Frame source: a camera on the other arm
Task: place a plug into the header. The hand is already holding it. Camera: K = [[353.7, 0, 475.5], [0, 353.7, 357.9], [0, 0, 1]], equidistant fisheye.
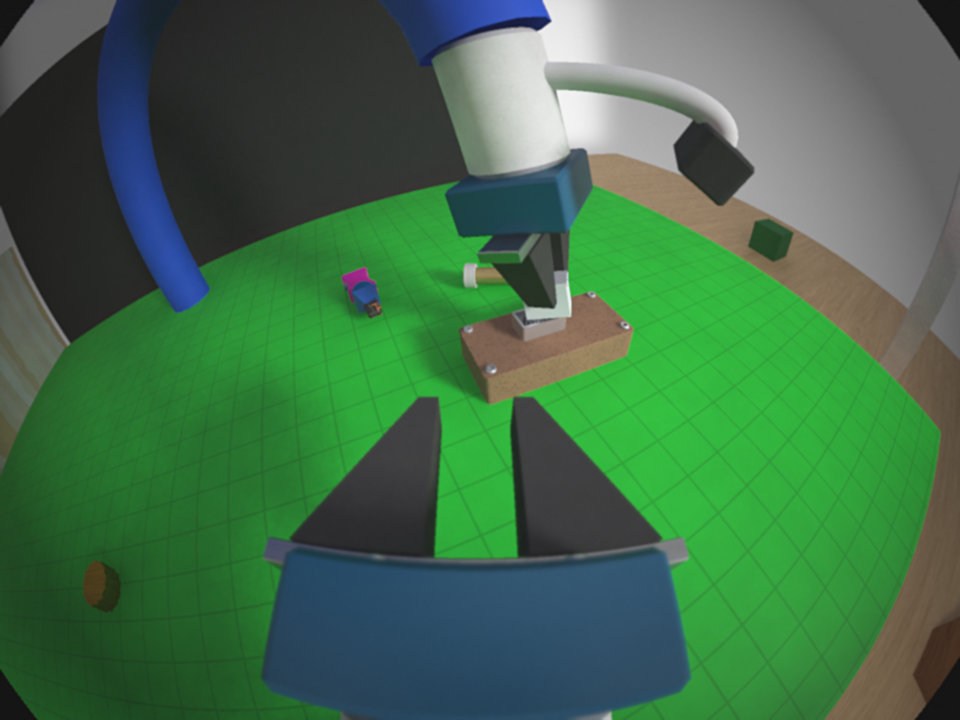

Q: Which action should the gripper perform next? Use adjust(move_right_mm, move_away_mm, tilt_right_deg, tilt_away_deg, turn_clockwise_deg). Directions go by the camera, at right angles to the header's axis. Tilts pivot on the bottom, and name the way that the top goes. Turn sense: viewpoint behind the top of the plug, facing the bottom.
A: adjust(-6.6, 0.7, 11, 0, -33)

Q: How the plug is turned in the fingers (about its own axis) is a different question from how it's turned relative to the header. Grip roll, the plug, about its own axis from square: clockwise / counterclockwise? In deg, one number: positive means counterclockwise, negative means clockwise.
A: 13.6

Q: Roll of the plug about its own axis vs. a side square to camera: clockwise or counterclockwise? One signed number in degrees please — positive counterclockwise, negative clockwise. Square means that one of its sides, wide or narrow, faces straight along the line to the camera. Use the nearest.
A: -9.8
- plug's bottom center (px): [549, 311]
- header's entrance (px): [539, 313]
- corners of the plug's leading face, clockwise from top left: [529, 306], [571, 303], [570, 316], [527, 320]
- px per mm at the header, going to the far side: 0.9
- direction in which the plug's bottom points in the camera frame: [0.27, 0.72, 0.64]
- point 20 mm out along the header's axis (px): [539, 287]
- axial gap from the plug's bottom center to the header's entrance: 2.8 mm
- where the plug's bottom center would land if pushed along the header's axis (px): [549, 315]
